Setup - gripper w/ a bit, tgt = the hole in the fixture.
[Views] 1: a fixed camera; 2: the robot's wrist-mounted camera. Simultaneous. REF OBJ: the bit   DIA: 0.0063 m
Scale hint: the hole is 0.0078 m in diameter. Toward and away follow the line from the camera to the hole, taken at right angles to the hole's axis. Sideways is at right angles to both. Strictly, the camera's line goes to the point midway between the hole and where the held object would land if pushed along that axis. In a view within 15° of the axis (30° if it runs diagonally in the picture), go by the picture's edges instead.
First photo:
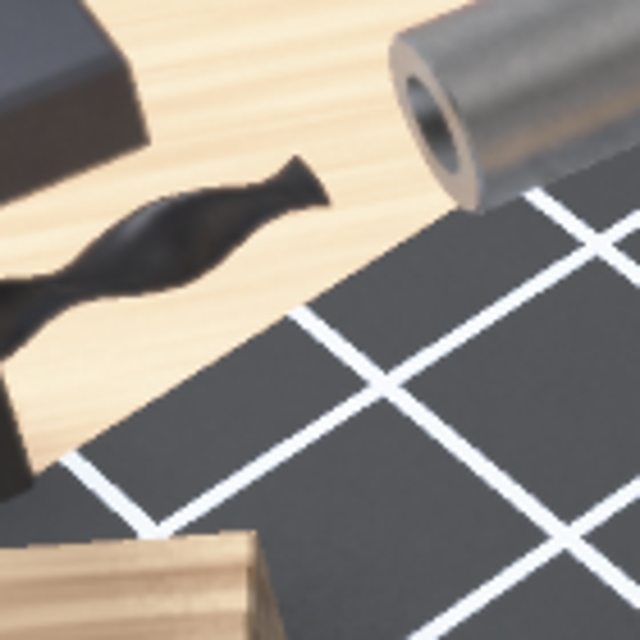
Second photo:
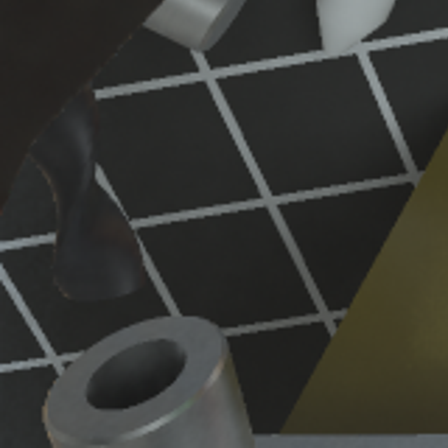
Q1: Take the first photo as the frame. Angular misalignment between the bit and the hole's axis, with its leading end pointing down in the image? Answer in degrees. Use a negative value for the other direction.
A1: -0.4
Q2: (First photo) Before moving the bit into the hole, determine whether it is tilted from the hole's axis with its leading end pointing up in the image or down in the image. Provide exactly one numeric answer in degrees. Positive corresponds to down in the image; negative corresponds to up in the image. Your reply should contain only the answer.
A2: -0.4
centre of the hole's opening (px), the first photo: (432, 125)
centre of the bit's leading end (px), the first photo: (312, 181)
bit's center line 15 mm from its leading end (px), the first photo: (118, 265)
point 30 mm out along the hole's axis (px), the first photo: (46, 291)
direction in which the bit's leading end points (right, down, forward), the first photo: [0.82, -0.44, 0.37]
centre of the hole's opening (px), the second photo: (137, 373)
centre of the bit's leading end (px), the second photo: (105, 288)
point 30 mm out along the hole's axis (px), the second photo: (46, 90)
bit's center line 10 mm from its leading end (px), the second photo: (75, 193)
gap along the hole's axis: 10 mm
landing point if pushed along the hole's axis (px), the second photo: (132, 373)
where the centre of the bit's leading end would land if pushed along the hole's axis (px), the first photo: (435, 128)
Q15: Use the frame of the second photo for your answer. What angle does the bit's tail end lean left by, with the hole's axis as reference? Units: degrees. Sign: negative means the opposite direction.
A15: -0.2
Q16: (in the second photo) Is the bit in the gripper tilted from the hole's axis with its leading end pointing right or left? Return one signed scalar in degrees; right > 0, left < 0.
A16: -0.2
